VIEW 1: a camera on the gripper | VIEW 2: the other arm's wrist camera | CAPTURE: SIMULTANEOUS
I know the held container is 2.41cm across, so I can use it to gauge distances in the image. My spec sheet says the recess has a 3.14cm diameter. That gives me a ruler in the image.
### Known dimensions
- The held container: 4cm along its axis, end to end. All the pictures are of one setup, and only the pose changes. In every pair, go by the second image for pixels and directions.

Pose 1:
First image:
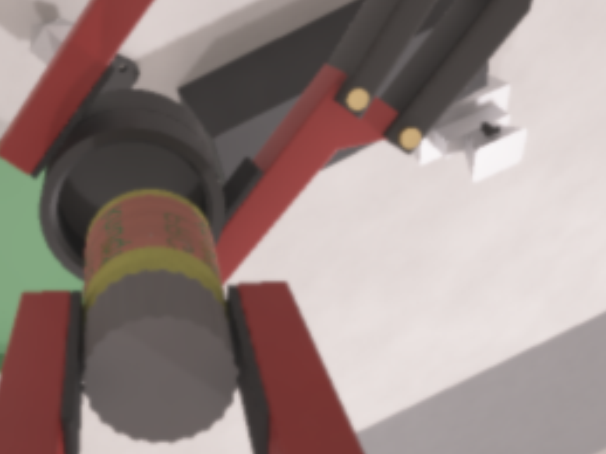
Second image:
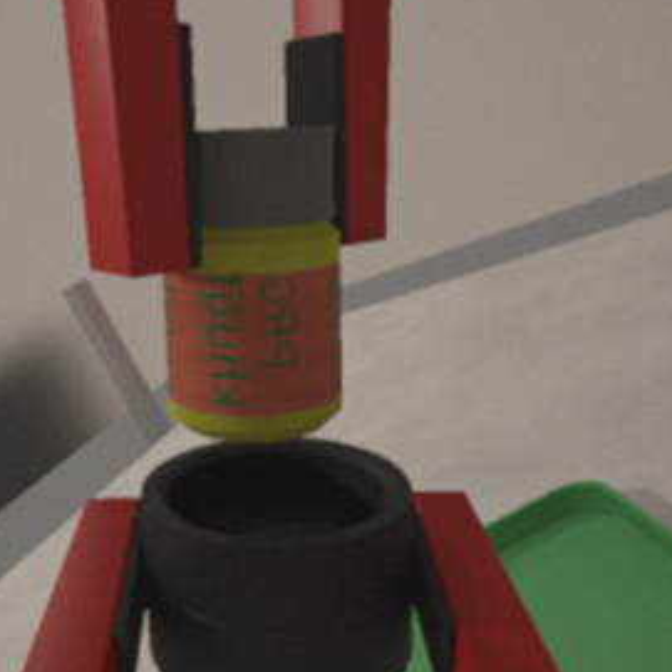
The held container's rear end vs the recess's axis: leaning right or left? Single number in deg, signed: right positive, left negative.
0
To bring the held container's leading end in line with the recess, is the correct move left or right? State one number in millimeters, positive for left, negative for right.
-2.4
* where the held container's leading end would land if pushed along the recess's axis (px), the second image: (258, 489)
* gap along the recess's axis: 10.6 mm

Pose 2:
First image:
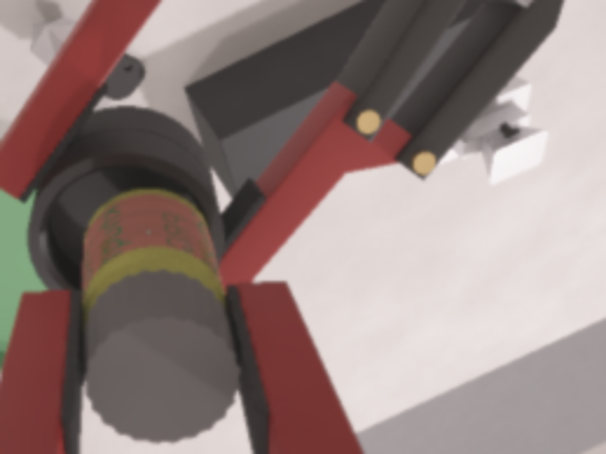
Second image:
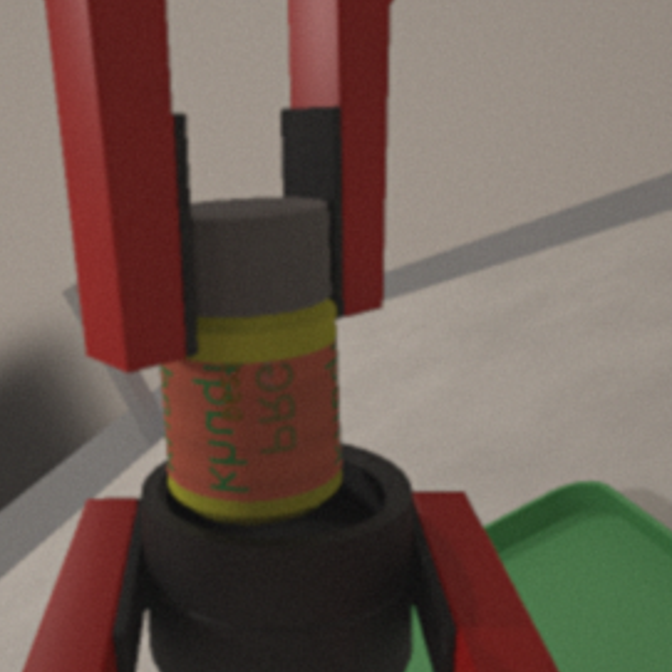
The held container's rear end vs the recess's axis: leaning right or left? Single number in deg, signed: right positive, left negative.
-1
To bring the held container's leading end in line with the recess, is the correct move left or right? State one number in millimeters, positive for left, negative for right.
-2.7
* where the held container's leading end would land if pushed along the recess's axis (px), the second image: (255, 492)
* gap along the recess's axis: 0.6 mm

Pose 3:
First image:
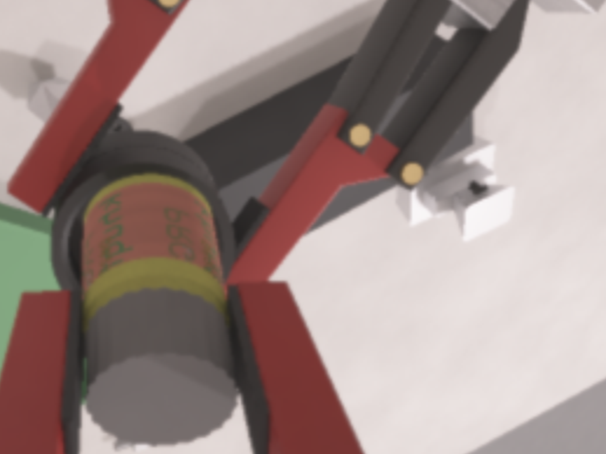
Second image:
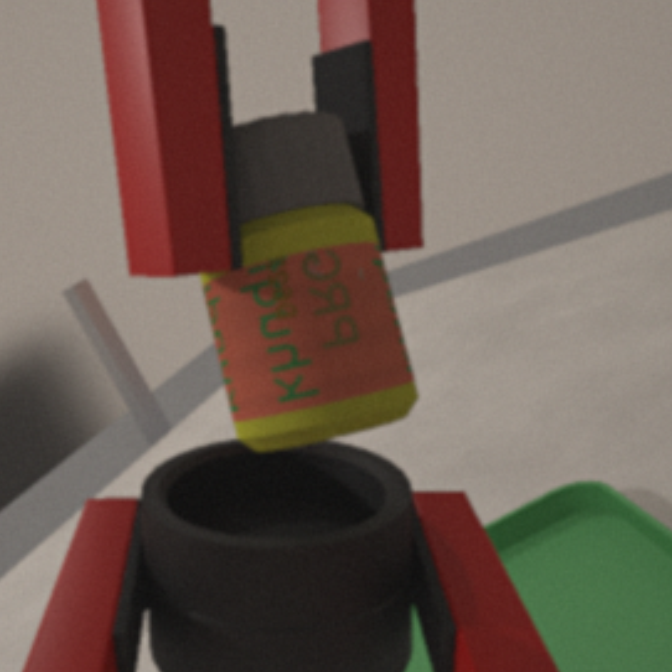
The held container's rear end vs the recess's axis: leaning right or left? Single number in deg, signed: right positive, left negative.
-12
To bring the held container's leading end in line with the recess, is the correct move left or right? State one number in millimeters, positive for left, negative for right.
+7.8
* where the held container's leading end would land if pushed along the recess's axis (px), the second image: (332, 513)
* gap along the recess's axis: 11.1 mm
